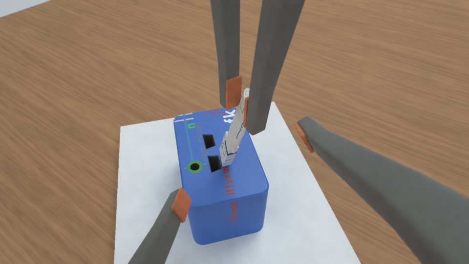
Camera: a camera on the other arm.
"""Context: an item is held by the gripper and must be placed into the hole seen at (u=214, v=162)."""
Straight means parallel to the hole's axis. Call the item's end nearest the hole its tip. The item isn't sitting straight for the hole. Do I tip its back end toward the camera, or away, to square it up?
Away
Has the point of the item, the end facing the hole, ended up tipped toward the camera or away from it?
Away from it
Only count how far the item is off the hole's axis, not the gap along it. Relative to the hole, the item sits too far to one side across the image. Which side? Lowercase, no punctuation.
right
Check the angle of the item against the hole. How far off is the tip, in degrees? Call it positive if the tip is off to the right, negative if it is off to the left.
-12°
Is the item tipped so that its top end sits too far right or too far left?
right
